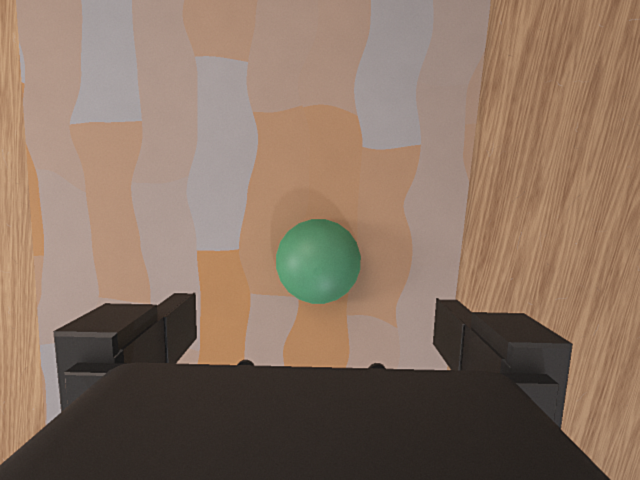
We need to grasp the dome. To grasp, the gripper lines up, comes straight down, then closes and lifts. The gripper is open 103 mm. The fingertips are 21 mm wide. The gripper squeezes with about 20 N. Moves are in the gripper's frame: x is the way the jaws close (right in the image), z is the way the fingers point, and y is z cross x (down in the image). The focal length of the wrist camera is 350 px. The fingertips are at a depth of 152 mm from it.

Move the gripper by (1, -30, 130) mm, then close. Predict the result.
It slips out as the fingers close.

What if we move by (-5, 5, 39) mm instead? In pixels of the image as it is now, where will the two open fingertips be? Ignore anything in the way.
(213, 297) and (402, 302)

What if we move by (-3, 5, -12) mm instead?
(178, 338) and (435, 345)
